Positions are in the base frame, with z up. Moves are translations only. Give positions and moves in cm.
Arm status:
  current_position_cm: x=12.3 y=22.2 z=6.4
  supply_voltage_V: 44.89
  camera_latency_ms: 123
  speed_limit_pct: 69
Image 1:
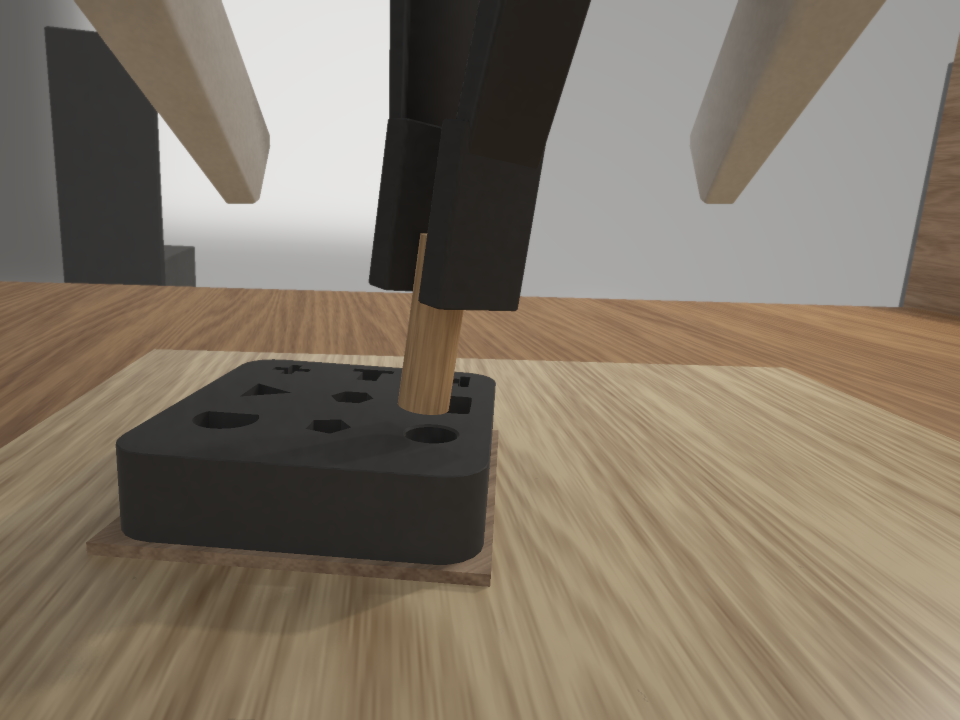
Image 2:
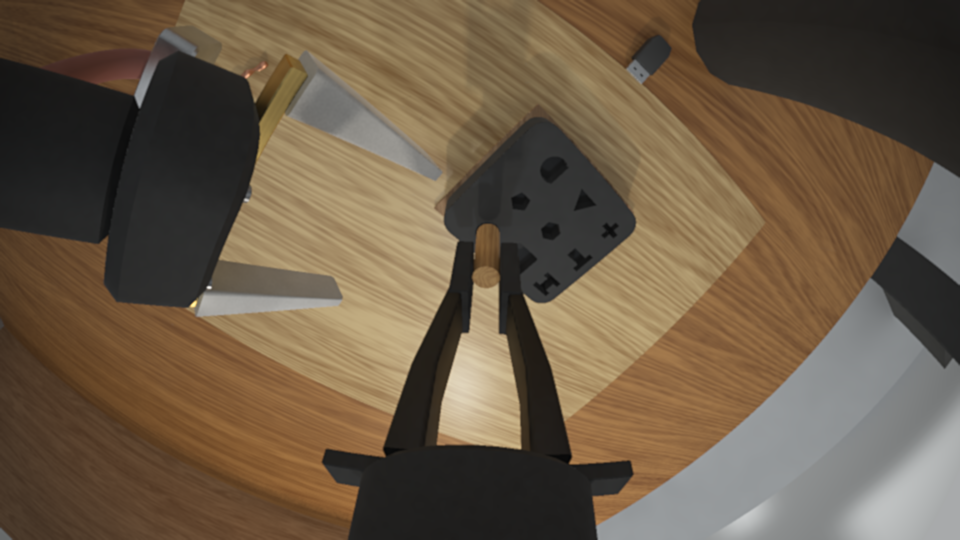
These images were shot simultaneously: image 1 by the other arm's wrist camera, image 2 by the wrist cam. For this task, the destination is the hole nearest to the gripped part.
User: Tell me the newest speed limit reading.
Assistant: 69%
